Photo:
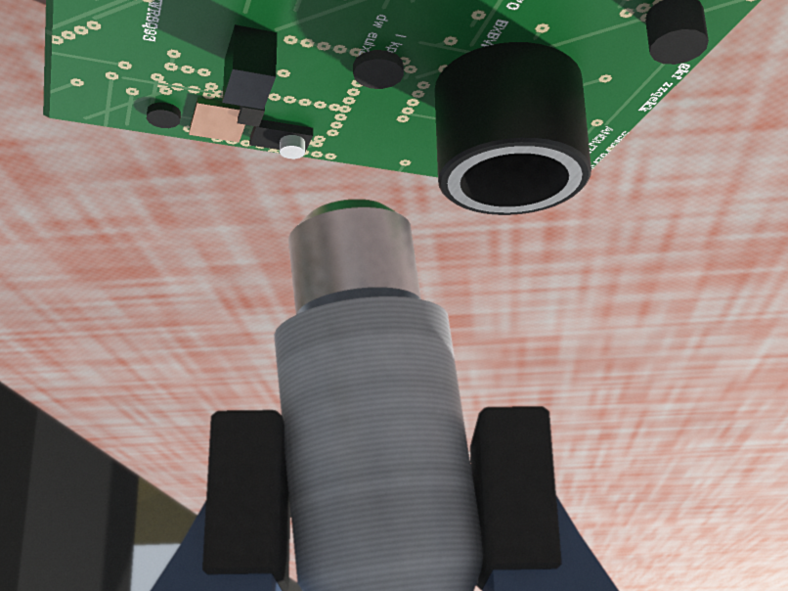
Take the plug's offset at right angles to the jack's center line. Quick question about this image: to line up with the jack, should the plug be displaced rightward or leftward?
It should be displaced rightward.
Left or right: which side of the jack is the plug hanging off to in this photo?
left
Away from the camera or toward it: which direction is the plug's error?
Toward the camera.
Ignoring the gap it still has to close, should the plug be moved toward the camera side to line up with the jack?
No
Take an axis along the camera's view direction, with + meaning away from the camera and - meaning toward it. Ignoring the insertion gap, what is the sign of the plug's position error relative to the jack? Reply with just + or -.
-
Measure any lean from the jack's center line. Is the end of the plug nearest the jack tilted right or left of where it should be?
left
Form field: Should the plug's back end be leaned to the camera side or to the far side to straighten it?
The back end should be leaned 3° to the camera side.
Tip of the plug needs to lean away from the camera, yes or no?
Yes
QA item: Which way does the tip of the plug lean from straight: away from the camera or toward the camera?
The tip leans 3° toward the camera.
